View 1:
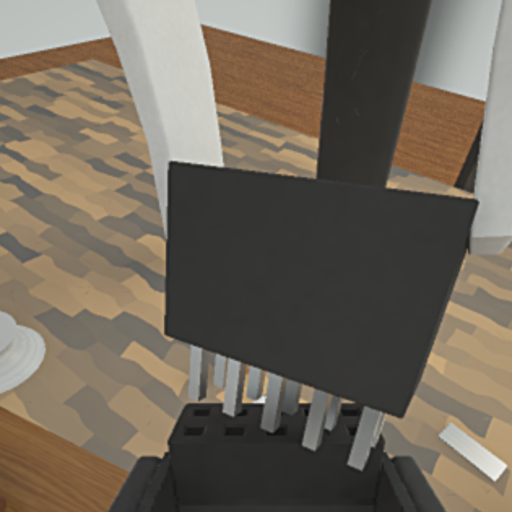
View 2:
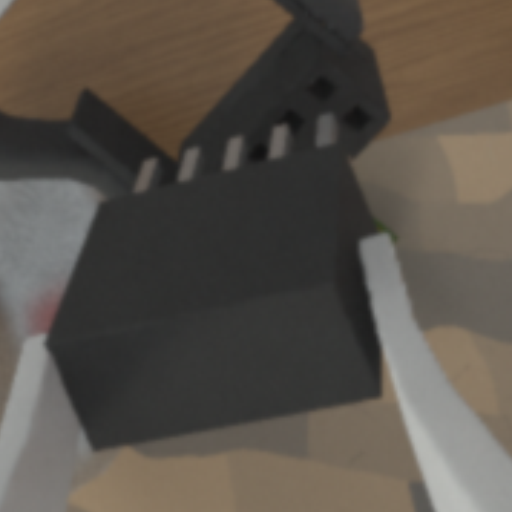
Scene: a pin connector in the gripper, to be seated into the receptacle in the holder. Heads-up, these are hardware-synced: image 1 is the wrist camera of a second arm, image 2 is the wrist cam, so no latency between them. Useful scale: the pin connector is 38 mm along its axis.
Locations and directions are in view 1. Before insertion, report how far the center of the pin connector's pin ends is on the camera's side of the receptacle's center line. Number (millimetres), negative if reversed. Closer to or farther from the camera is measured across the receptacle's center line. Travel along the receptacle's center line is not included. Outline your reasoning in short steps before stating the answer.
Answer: View 1: leading end at (280,418), receptacle at (275,420)
View 2: leading end at (247,164), receptacle at (279,171)
Let g be the gap along the axis, d the offset away from view 1's camera, and s the offset to the right in view 1
s ≈ 0.8 mm
In view 1 it looks 0.3 mm out along the axis: 0.88 g + 0.48 d = 0.3
In view 2 it looks -5.3 mm across the axis (right is positive): 0.72 d - 0.69 s = -5.3
Solving: g = 3.9 mm, d = -6.6 mm
Answer: 6.6

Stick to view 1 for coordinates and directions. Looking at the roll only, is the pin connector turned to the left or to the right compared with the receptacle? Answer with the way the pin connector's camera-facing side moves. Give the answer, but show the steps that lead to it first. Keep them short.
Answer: Across its leading end, its midline runs from (205,388) to (370,454)
Matched to the receptacle, that would run from (186,406) to (370,430)
So it's rolled about 28° to the left
Answer: left

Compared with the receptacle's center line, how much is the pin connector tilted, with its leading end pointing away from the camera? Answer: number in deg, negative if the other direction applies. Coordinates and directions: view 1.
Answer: 2

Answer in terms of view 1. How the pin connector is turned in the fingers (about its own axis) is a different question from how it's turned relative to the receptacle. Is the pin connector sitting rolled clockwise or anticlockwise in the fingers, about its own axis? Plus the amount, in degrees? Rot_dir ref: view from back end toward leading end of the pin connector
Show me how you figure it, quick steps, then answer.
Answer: Across its leading end, its midline runs from (205,388) to (370,454)
Square in the fingers, that would run from (210,386) to (367,459)
So it's rolled about 6° anticlockwise
Answer: anticlockwise, 6°

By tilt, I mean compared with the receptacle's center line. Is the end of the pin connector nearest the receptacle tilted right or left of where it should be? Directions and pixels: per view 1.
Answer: left

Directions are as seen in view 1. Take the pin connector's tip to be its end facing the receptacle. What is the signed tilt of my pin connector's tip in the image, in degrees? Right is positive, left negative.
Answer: -8°
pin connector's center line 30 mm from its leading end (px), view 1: (311,247)
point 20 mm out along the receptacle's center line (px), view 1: (276,323)
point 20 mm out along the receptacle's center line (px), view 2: (282,255)
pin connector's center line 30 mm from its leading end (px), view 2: (218,317)
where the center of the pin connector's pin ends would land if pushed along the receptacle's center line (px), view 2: (247,150)
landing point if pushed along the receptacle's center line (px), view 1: (279,436)
